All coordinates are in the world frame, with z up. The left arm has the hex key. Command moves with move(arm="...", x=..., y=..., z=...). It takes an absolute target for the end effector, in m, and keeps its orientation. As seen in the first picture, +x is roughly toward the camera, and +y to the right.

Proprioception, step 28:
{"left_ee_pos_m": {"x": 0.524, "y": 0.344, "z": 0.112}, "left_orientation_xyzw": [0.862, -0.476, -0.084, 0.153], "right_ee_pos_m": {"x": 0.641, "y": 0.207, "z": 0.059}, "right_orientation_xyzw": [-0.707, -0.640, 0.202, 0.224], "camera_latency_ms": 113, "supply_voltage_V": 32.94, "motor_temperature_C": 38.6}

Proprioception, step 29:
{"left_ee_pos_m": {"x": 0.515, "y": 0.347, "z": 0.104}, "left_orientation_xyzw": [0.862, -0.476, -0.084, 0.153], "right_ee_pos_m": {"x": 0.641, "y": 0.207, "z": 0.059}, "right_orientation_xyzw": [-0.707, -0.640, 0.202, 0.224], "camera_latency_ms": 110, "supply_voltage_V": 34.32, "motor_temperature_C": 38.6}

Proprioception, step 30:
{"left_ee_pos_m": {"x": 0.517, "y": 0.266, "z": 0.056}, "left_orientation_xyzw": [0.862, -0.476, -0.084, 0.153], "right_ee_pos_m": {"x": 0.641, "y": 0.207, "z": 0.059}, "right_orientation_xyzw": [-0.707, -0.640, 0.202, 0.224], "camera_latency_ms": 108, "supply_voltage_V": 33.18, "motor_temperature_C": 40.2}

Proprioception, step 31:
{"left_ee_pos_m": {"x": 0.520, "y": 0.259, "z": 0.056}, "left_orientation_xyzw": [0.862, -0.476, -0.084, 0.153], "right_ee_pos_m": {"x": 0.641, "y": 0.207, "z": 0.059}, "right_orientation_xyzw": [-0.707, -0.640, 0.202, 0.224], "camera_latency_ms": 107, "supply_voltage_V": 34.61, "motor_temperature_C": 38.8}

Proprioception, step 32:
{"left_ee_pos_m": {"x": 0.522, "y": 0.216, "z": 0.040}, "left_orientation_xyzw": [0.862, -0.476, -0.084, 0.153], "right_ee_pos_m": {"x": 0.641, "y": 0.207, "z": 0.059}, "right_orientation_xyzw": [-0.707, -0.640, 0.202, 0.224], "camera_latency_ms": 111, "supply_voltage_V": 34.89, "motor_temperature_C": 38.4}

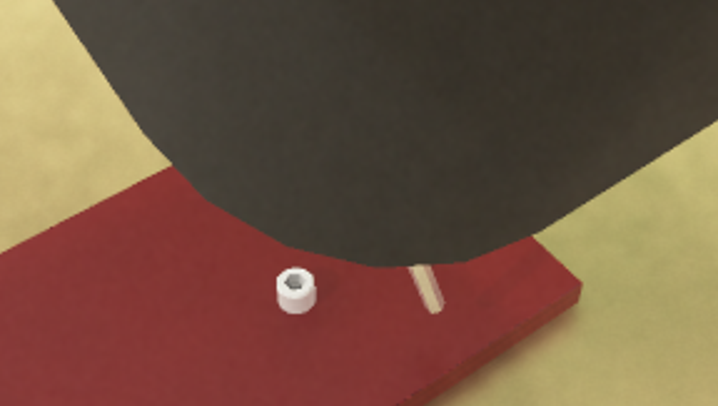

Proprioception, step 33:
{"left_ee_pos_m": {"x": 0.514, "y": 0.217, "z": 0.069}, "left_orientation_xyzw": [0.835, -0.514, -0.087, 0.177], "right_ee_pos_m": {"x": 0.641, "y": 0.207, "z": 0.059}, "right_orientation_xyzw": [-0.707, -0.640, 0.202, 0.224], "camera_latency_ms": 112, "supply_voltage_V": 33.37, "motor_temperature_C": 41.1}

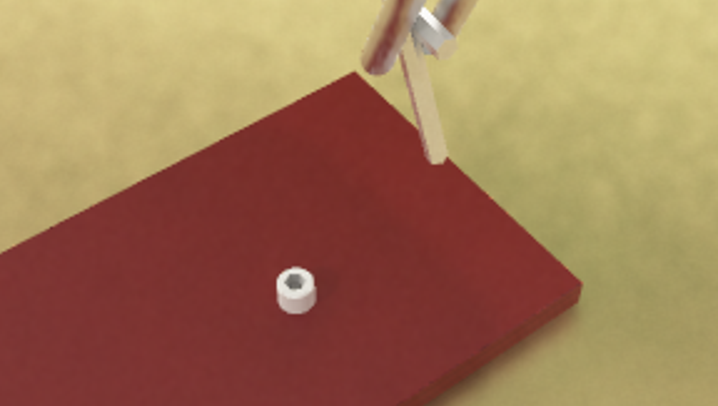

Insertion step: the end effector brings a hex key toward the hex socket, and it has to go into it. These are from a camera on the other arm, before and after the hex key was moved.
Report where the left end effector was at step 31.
{"x": 0.520, "y": 0.259, "z": 0.056}

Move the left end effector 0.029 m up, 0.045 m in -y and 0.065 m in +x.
move(arm="left", x=0.579, y=0.172, z=0.098)
